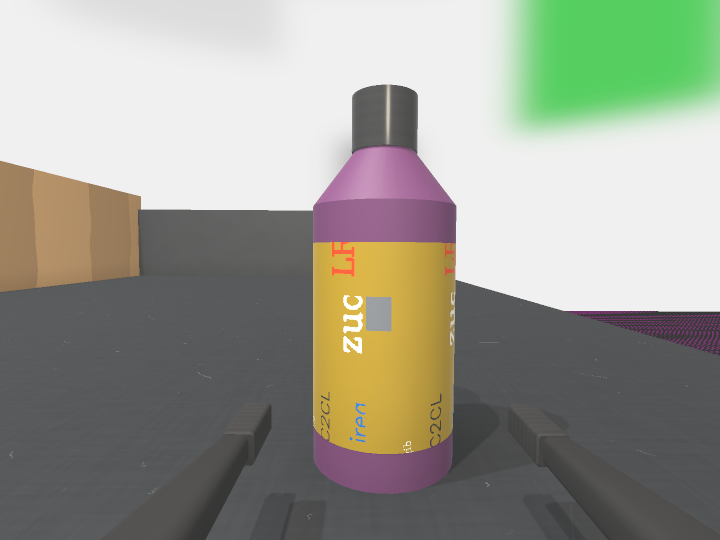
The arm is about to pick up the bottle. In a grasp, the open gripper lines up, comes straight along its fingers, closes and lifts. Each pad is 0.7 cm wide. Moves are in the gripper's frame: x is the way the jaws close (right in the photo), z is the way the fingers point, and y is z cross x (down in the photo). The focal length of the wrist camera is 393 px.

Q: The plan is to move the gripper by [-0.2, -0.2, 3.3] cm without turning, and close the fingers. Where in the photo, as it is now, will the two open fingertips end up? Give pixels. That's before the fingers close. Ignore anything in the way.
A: [285, 378] and [473, 379]

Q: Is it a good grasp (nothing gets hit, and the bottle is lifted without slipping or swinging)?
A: Yes

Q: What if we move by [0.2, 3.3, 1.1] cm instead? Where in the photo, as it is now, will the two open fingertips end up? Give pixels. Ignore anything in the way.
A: [285, 492] and [499, 493]

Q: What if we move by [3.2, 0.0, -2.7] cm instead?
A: [368, 459] and [665, 461]

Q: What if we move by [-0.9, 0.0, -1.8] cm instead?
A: [227, 444] and [501, 446]
